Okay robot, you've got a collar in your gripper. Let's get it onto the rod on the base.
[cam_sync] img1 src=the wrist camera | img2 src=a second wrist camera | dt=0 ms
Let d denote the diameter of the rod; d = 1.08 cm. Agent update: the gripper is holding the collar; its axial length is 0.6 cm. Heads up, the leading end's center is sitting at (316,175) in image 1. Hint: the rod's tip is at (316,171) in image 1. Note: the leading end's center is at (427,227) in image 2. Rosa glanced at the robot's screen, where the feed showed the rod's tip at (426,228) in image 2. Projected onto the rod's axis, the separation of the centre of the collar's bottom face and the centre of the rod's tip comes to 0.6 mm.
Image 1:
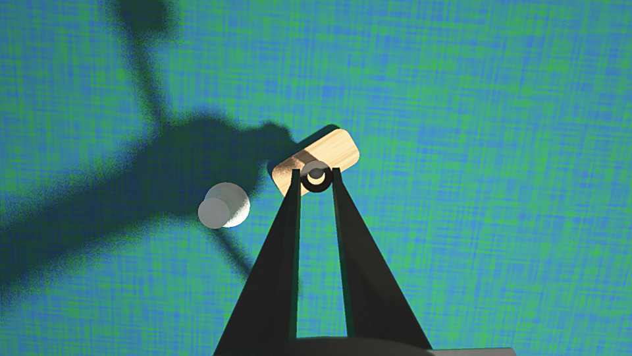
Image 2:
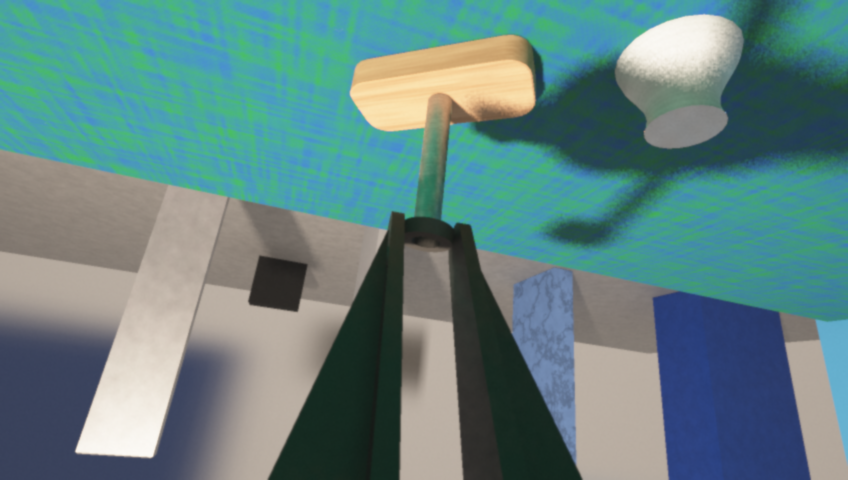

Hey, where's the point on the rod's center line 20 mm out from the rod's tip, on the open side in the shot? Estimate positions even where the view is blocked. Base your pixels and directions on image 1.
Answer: (316,174)

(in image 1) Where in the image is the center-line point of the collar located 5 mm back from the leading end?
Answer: (316,176)

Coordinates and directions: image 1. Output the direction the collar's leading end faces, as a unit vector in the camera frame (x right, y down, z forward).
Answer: [-0.04, -0.13, 0.99]

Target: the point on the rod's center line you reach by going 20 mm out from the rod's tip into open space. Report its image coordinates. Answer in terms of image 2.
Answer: (421,277)

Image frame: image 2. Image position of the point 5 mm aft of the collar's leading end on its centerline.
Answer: (426,239)

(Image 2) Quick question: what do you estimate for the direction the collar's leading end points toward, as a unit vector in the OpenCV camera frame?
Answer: [0.15, -0.92, 0.35]

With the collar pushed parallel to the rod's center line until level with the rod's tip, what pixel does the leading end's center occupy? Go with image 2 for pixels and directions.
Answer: (428,226)

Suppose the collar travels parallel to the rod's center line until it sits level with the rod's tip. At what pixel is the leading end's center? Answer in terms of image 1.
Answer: (316,175)

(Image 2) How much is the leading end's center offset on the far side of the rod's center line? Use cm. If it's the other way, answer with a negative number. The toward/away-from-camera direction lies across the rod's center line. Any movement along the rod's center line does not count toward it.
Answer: -0.28

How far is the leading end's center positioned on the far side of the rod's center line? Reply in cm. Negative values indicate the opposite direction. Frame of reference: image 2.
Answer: -0.28

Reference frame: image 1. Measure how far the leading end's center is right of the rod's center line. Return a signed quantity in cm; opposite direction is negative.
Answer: 0.01
